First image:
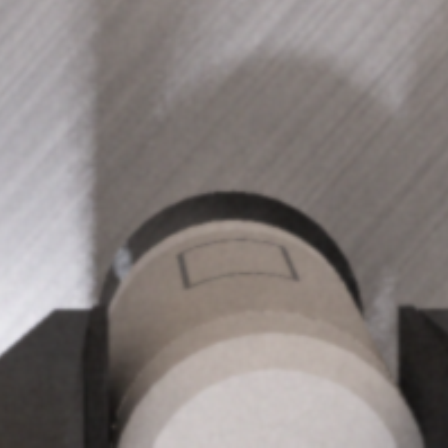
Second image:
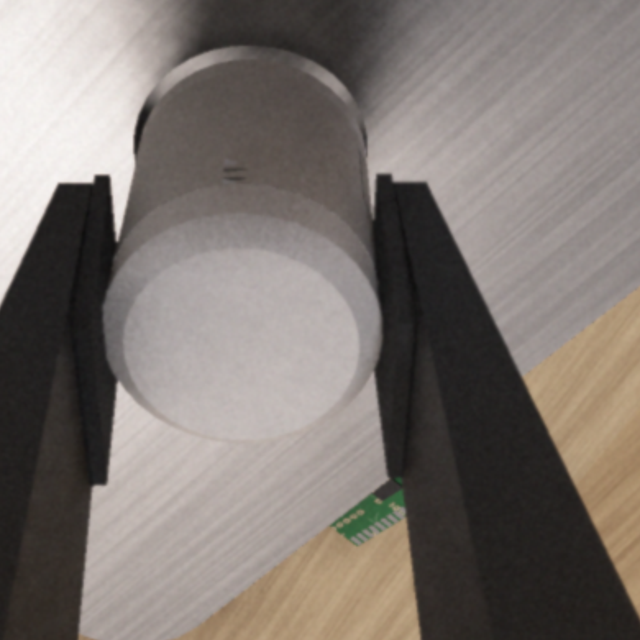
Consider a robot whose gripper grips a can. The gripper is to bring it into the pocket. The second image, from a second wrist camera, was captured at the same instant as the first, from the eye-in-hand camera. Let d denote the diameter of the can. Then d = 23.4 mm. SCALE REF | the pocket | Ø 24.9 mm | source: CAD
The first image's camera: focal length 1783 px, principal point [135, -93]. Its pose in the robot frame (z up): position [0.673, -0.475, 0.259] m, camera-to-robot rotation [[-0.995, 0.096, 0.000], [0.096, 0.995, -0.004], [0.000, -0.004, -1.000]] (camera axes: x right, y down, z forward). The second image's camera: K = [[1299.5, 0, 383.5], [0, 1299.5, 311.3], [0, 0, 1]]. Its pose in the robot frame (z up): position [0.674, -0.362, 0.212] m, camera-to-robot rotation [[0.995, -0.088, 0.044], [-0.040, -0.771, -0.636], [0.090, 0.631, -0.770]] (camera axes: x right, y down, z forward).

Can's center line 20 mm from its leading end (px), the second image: [247, 255]
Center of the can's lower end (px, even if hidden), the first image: [228, 339]

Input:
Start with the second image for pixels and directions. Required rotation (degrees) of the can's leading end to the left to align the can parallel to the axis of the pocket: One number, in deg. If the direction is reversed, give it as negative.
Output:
+2.3
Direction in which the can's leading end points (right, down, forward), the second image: [-0.05, -0.56, 0.83]
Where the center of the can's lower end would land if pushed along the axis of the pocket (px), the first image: [227, 333]
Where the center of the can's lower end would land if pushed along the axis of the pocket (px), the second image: [253, 144]

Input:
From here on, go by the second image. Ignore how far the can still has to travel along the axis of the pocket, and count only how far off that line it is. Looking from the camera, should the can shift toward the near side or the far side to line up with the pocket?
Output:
Far side
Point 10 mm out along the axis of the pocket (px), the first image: [236, 350]
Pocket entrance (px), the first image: [230, 324]
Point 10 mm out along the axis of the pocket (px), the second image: [252, 204]
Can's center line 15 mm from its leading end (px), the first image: [245, 399]

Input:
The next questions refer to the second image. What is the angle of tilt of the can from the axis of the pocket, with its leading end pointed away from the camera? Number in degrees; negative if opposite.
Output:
+5.4

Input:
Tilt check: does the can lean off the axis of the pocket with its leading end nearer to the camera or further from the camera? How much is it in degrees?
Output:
5.4 degrees further
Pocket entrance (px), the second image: [251, 151]
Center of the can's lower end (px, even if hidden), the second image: [254, 156]
